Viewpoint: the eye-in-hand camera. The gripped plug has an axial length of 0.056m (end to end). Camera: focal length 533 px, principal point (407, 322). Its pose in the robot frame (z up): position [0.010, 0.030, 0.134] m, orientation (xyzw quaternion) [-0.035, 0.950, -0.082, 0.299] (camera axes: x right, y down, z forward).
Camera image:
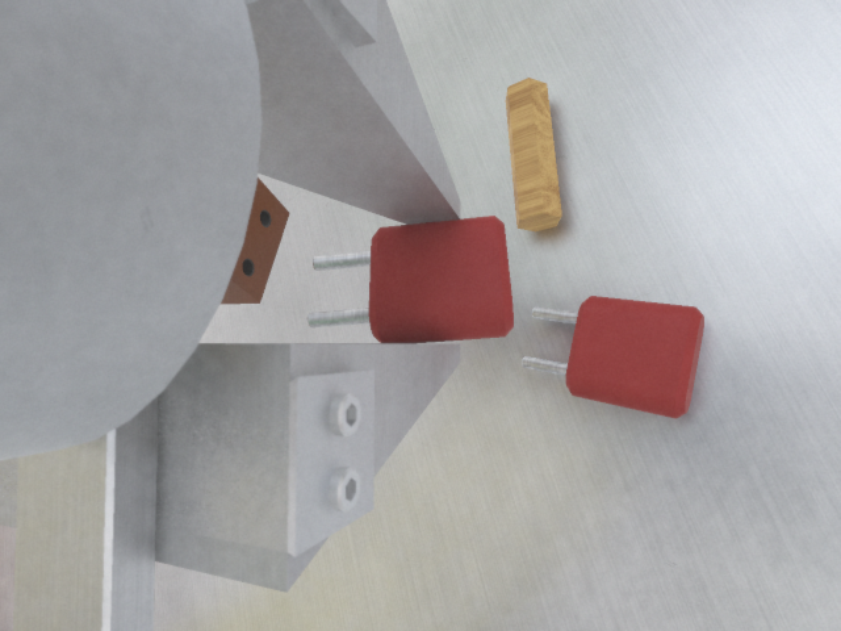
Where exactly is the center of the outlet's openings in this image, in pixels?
(257, 242)

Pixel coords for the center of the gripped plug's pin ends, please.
(311, 291)

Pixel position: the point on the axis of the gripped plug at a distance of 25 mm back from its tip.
(396, 283)

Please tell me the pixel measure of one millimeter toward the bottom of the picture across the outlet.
3.1

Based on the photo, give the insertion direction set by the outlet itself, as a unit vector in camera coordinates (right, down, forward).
[-0.91, 0.01, 0.41]

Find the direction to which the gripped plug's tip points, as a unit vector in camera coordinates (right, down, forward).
[-0.99, 0.08, 0.14]

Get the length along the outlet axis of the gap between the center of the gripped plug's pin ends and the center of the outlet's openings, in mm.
25.8 mm

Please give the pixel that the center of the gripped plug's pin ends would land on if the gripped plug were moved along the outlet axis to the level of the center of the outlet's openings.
(242, 294)

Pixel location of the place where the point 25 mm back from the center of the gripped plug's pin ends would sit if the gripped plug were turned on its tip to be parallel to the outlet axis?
(389, 288)

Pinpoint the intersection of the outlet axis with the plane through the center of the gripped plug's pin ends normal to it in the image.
(325, 236)

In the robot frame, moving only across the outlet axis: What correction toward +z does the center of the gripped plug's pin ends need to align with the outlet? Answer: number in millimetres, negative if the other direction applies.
-4.0

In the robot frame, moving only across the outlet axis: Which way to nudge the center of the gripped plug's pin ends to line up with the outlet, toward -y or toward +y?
-y

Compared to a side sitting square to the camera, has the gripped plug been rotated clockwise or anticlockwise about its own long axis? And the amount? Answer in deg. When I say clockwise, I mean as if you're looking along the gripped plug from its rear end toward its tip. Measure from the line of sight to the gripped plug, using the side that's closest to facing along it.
clockwise, 32 degrees

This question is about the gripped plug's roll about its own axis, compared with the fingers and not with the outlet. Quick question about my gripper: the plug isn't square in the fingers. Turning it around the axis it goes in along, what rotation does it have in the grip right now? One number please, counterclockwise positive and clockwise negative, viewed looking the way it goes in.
-25°

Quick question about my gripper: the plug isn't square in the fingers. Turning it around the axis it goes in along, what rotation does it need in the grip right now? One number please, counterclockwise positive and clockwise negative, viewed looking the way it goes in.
25°

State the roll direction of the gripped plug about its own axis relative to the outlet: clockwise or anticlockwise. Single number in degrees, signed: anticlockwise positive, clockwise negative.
0

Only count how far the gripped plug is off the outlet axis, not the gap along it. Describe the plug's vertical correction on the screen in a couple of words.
Move it up

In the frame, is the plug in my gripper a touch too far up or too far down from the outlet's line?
down

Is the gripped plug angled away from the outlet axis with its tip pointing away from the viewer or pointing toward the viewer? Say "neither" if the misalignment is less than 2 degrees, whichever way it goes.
toward

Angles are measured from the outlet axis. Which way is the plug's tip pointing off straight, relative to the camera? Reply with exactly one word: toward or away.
toward

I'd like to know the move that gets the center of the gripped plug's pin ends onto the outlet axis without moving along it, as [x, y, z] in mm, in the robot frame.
[1.9, -18.1, -4.0]

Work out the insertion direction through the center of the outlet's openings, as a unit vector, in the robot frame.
[0.98, 0.06, 0.18]

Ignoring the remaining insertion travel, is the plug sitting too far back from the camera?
No.

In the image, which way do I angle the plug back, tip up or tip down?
Tip up
